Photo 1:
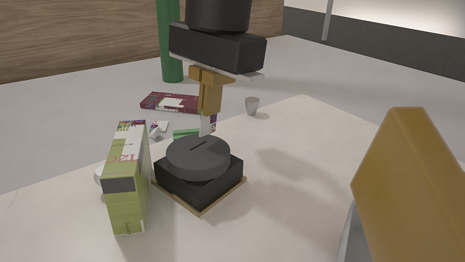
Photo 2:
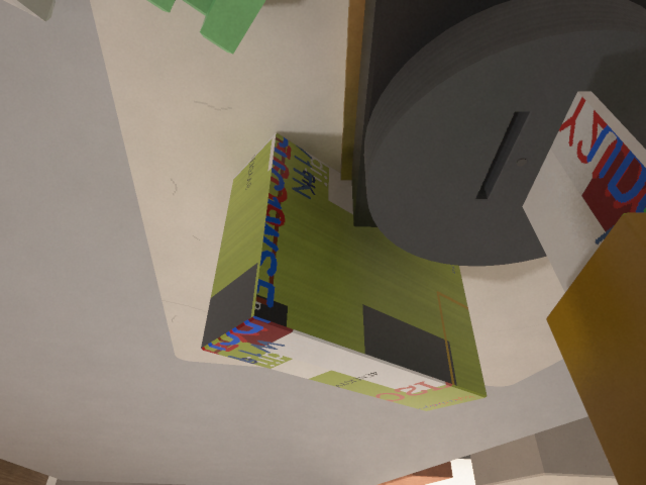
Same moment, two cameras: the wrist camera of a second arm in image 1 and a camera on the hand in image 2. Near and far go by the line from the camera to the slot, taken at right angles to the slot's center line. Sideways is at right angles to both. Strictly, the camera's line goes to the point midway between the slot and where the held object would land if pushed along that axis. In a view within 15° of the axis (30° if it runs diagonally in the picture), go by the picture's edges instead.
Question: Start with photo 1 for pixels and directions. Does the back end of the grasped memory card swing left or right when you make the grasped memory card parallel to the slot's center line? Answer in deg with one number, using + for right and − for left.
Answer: -5.9
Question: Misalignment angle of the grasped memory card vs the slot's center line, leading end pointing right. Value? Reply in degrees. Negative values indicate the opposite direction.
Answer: -5.9
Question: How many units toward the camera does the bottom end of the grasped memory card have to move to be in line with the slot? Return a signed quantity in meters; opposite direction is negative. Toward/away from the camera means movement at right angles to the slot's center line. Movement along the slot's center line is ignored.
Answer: 0.0059
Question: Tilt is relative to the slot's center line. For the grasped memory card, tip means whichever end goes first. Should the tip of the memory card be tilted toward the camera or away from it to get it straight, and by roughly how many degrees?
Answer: Away from the camera, 4.4°
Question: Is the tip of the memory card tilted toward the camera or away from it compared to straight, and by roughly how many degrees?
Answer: Toward the camera, 4.4°
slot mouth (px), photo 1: (198, 145)
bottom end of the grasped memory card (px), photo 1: (207, 134)
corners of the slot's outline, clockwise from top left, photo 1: (189, 149), (205, 140), (207, 141), (191, 150)
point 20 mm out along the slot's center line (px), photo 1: (197, 130)
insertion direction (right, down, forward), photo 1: [-0.02, 0.86, 0.50]
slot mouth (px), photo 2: (500, 161)
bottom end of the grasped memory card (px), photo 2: (552, 155)
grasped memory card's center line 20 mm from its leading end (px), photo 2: (605, 236)
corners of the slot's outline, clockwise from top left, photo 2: (515, 112), (530, 112), (487, 199), (475, 199)
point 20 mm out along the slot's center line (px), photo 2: (525, 235)
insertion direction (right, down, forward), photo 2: [0.01, -0.81, 0.58]
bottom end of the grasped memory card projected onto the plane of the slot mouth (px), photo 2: (534, 117)
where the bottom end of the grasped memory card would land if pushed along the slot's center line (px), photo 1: (207, 142)
